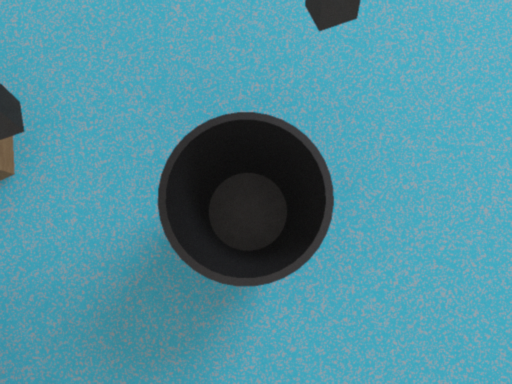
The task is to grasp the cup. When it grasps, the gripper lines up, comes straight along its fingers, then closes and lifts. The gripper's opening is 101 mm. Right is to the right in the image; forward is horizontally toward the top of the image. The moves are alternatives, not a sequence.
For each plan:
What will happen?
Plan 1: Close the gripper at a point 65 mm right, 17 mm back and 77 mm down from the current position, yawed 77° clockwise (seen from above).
The fingers miss it, and close on air.
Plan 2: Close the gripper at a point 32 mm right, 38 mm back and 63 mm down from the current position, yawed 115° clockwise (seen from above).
It's held firmly, and lifts cleanly.
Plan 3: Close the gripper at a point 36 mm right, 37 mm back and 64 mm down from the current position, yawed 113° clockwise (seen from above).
It's held firmly, and lifts cleanly.
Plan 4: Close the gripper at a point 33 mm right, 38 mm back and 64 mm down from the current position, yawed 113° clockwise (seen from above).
It's held firmly, and lifts cleanly.
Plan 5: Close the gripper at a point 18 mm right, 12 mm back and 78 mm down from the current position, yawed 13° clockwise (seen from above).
It slips out as the fingers close.
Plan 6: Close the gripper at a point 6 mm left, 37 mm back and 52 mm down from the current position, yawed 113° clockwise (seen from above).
It slips out as the fingers close.
